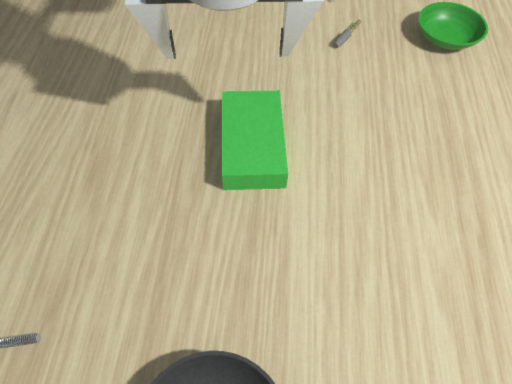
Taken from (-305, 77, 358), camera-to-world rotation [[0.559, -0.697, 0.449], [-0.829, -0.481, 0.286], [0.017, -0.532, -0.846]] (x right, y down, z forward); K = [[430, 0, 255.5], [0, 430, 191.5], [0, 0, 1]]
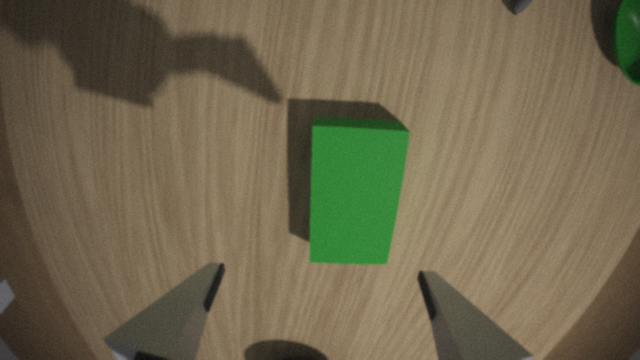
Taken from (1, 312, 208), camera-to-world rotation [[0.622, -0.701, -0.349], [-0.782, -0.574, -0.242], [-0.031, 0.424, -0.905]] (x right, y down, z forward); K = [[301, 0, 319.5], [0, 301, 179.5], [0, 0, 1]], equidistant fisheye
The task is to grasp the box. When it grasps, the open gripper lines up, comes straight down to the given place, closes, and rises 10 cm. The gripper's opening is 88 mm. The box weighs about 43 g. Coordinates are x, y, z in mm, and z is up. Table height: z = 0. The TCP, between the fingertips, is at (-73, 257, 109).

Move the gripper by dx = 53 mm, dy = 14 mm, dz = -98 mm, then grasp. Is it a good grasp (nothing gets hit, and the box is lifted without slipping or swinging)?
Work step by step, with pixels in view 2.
Open fingertips: (291, 109) and (421, 116)
Their height above the table: 11 mm
Way in: clear.
Between the pads: nothing. They close 5 mm to the side of it.
Answer: No.

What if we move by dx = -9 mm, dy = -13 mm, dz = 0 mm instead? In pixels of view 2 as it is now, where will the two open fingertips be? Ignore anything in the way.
(239, 290) and (420, 296)

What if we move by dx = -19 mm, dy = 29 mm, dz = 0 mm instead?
(159, 255) and (342, 270)
